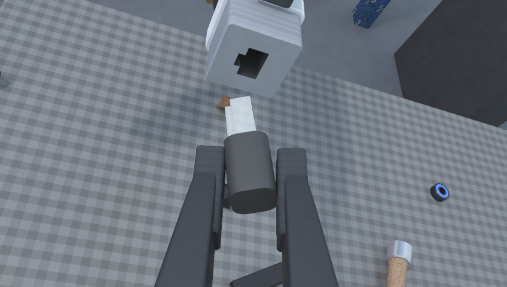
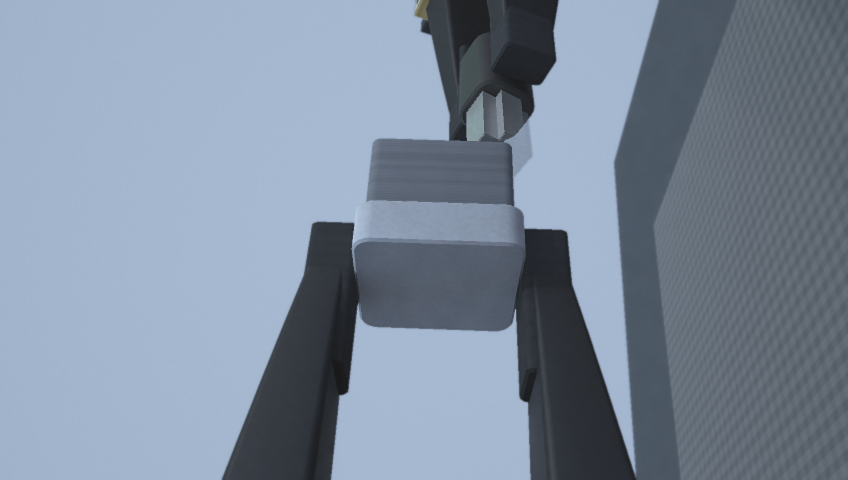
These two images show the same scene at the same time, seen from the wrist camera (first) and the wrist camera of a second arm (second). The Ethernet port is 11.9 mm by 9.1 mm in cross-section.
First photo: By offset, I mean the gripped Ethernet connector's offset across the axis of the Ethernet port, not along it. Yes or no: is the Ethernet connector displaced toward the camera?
No
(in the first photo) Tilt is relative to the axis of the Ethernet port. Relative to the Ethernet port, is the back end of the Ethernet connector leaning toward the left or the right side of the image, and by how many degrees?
Toward the right side, 7 degrees
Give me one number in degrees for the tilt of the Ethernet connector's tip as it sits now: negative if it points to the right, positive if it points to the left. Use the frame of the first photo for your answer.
+7°
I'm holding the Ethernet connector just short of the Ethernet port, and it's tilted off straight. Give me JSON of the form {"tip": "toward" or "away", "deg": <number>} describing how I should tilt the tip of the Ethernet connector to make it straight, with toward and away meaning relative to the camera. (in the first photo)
{"tip": "away", "deg": 2}
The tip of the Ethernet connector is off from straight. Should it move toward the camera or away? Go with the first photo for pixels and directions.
away
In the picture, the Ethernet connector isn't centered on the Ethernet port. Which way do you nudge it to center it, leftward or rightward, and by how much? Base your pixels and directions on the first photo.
Rightward, 2.7 mm
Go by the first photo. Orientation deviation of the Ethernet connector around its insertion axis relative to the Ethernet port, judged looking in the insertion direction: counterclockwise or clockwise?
counterclockwise
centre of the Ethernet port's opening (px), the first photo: [252, 64]
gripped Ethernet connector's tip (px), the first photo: [242, 108]
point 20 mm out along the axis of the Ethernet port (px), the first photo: [251, 109]
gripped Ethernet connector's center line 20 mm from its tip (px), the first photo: [248, 157]
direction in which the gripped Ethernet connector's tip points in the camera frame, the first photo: [-0.11, -0.80, 0.59]
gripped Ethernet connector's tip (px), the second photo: [499, 156]
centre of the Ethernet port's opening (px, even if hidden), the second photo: [440, 184]
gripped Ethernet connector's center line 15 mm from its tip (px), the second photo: [497, 112]
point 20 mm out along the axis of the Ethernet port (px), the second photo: [443, 112]
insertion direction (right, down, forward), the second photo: [-0.04, 0.80, -0.60]
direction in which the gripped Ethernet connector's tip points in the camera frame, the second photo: [-0.03, 0.71, -0.70]
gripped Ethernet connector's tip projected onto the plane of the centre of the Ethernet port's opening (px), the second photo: [500, 190]
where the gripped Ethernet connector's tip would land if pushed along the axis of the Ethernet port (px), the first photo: [243, 89]
